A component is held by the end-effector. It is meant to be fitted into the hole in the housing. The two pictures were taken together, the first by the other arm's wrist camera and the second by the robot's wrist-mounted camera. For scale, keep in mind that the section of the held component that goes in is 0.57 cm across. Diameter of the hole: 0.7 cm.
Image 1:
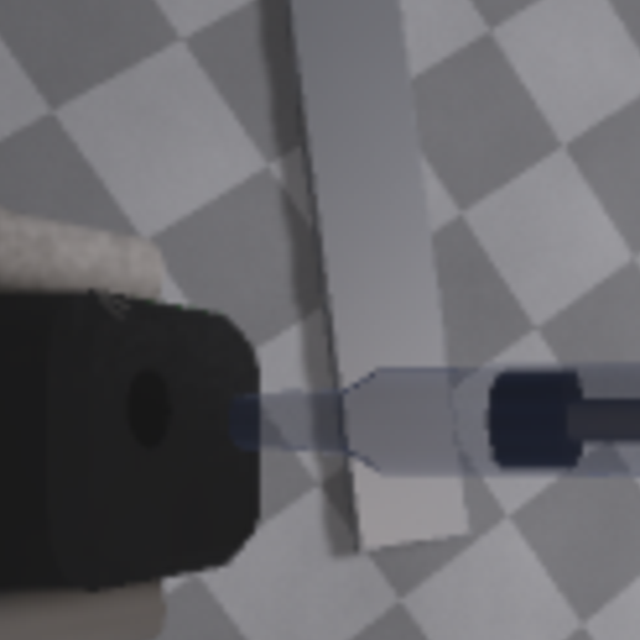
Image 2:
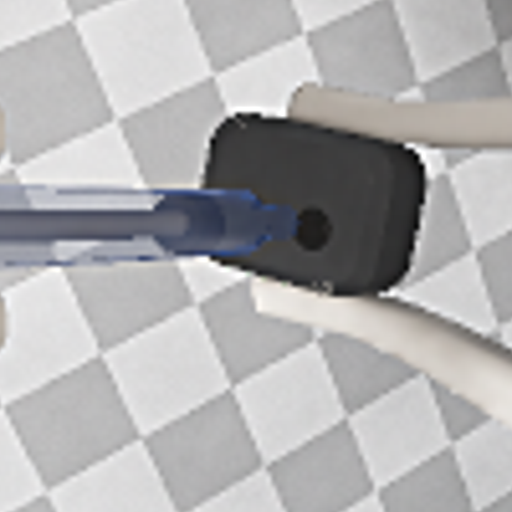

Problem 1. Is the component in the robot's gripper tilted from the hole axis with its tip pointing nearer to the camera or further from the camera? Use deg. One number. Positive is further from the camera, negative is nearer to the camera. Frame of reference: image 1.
1.2

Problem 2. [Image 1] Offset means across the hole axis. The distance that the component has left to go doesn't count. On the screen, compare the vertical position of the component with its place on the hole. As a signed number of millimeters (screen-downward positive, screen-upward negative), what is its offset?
+1 mm

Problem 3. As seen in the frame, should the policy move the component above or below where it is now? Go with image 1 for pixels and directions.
Above

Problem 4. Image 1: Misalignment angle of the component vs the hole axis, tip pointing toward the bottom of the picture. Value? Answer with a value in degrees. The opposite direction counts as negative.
-0.3
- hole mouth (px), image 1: [149, 408]
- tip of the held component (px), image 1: [241, 421]
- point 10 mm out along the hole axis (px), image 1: [251, 407]
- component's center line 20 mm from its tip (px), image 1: [456, 420]
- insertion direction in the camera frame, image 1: [-0.97, 0.00, 0.23]
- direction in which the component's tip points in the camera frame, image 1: [-0.97, 0.00, 0.25]
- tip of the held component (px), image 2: [285, 222]
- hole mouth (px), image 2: [312, 228]
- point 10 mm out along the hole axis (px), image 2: [280, 229]
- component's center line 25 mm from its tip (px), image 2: [196, 223]
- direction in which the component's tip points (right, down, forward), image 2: [0.39, 0.03, 0.92]
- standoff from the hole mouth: 9 mm
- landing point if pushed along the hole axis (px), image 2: [313, 221]
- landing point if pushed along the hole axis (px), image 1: [149, 421]

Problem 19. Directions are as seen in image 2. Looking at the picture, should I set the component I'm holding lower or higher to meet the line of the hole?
lower
